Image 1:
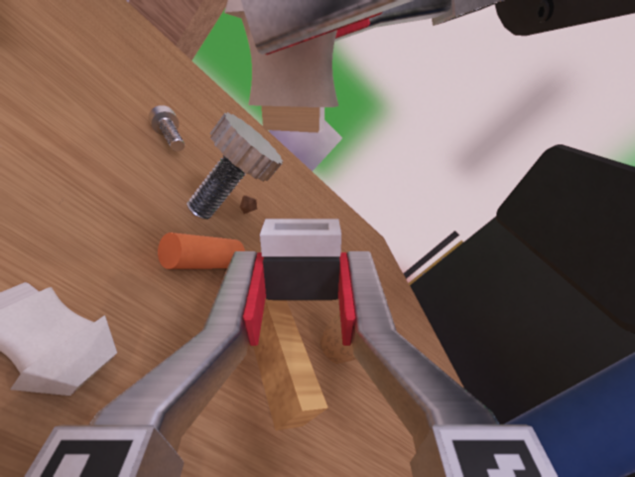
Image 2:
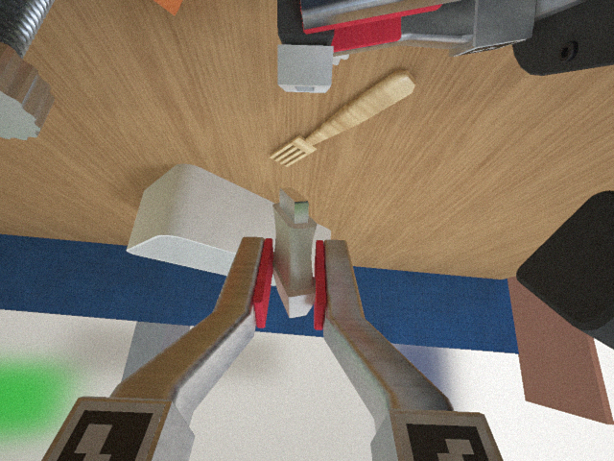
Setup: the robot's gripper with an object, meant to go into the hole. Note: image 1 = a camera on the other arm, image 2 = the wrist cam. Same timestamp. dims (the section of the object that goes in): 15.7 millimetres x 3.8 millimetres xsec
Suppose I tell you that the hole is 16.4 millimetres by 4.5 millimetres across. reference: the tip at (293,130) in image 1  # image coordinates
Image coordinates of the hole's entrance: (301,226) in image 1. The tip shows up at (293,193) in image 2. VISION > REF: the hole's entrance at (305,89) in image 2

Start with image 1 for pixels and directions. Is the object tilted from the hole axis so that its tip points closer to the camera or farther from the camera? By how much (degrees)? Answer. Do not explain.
0 degrees
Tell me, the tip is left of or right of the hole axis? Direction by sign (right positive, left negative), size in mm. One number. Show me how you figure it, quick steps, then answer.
Tip at (293,130), hole at (301,226)
Gap along the axis ≈ 26.5 mm
Pushed straight in, it lands at (296,222)
Its miss has a component of 5.3 px left
Scale that way ≈ 3.34 px/mm
Offset = 5.3 / 3.34 = 1.6 mm
So: -1.6
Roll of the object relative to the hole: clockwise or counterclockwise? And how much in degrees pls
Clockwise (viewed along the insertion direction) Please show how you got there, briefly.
Across its tip, its midline runs from (267,129) to (320,131)
Matched to the hole, that would run from (264,130) to (321,130)
So it's rolled about 20° clockwise
So: Clockwise, 20 degrees
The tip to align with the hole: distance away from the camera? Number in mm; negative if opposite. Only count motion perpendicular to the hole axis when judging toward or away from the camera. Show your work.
Image 1: tip at (293,130), hole at (301,226)
Image 2: tip at (293,193), hole at (305,89)
Let g be the gap along the axis, d the offset away from image 1's camera, and s the offset to the right in image 1
s ≈ -1.6 mm
In image 1 it looks 25.0 mm out along the axis: 0.9 g + 0.43 d = 25.0
In image 2 it looks -2.5 mm across the axis (right is positive): -1.0 d - 0.07 s = -2.5
Solving: g = 26.5 mm, d = 2.6 mm
So: -2.6
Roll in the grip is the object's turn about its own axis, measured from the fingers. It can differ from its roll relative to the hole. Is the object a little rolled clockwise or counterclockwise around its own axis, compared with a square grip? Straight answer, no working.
Clockwise
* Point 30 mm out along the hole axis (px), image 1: (299,117)
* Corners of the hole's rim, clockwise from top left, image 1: (274,223), (328,223), (329,229), (272,229)
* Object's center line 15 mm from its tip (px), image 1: (291,63)
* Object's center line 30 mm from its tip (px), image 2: (291,284)
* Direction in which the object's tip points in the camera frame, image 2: [0.03, -0.92, -0.39]
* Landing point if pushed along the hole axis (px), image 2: (295,89)
